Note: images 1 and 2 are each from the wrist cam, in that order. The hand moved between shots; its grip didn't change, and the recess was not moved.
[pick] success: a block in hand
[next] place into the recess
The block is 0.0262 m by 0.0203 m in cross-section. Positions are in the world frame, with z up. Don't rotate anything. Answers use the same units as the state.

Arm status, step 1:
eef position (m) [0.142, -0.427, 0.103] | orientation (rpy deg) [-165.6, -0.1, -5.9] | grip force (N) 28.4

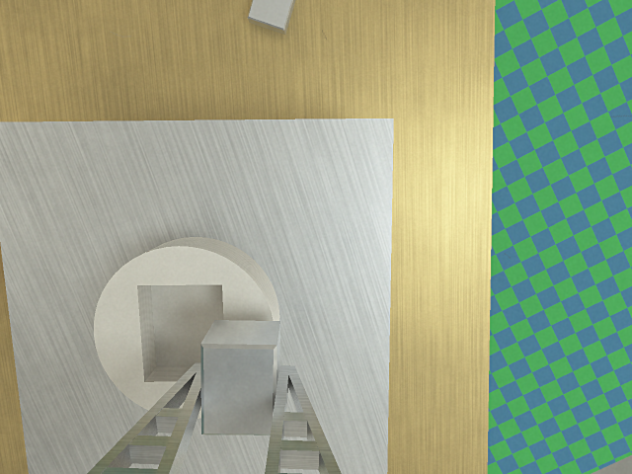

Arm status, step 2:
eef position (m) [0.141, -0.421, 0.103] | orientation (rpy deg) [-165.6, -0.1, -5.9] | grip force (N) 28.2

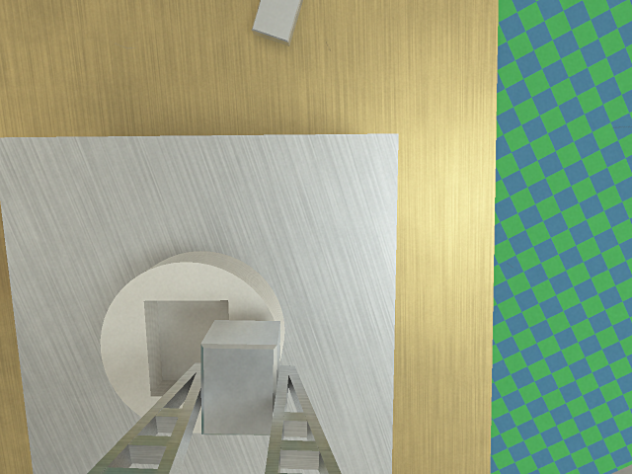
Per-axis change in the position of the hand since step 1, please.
[-0.001, 0.006, 0.000]
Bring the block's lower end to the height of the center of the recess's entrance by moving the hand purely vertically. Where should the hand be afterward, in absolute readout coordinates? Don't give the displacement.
[0.141, -0.421, 0.095]
